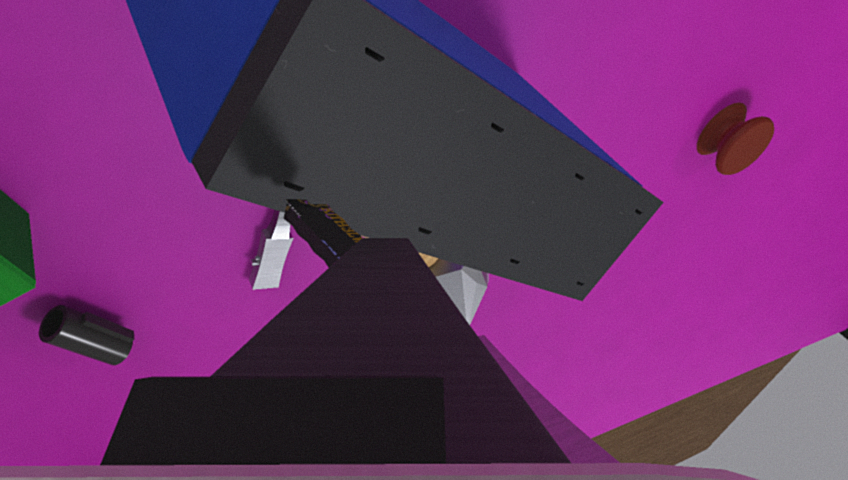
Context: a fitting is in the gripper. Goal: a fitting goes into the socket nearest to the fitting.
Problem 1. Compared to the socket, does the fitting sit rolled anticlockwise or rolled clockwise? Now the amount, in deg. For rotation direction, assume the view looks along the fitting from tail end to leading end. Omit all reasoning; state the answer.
16° anticlockwise

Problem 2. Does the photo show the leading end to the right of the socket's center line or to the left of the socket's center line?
Left

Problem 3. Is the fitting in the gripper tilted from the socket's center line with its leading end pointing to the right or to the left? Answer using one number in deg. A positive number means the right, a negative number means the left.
-6

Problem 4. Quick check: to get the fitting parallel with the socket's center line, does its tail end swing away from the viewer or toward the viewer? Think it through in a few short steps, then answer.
Leading end at (295,200)
20 mm back along its center line: (342,248)
If it were straight, that would be at (335,258)
The difference has a component of 4.1 px toward the viewer
At about 3.69 px/mm, that's 4.1 / 3.69 = 1.1 mm
Its tail end leans asin(1.1 / 20) = 3° that way, so its leading end points away from the viewer
Answer: Away

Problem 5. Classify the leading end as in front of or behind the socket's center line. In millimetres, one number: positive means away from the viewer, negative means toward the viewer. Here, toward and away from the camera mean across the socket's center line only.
0.4
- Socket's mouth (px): (293,186)
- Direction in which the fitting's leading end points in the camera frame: [-0.57, -0.49, 0.66]
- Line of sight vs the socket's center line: 39°
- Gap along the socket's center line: 3.6 mm
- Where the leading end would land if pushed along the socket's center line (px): (289,191)
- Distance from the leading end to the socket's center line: 1.4 mm
